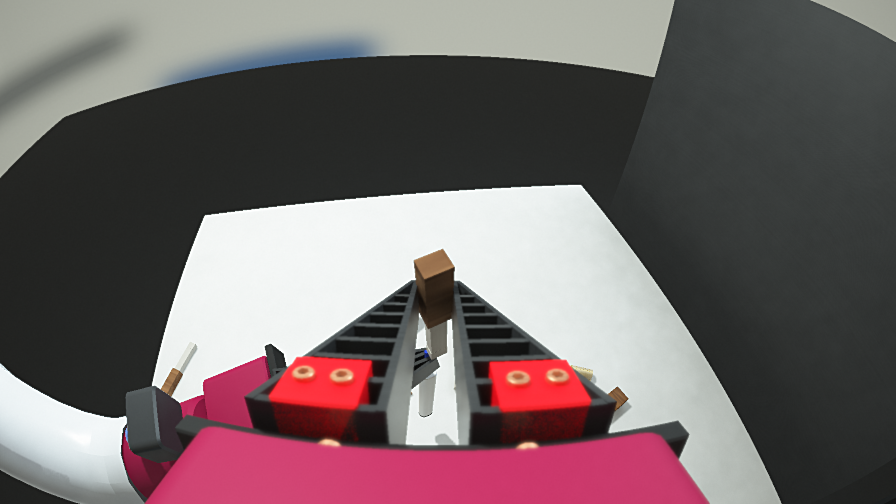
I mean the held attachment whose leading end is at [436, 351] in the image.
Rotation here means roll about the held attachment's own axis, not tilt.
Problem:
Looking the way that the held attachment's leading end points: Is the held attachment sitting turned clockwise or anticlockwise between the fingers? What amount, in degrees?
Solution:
27 degrees anticlockwise
